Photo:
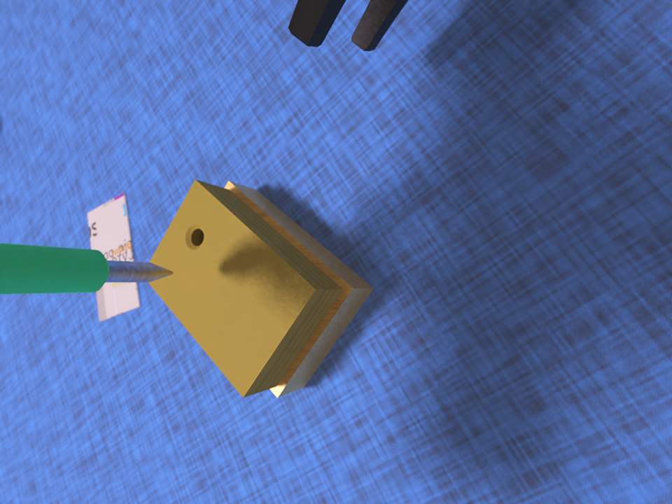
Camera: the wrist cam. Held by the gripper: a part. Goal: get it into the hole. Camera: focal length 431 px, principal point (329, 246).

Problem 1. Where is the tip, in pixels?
(172, 272)
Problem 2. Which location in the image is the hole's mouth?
(194, 236)
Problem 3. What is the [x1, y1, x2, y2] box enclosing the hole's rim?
[188, 228, 201, 245]
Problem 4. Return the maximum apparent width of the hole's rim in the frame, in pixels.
18
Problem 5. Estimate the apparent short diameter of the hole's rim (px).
13
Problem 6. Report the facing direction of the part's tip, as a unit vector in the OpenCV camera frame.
[0.48, 0.07, 0.87]
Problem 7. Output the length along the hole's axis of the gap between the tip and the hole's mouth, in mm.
14
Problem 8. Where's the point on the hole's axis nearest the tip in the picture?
(159, 231)
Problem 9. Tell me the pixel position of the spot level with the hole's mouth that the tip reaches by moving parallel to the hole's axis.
(207, 274)
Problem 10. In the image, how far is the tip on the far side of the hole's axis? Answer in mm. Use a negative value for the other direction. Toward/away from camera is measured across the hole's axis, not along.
-8
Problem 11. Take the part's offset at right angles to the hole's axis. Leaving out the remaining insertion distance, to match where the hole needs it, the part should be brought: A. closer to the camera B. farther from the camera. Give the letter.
B
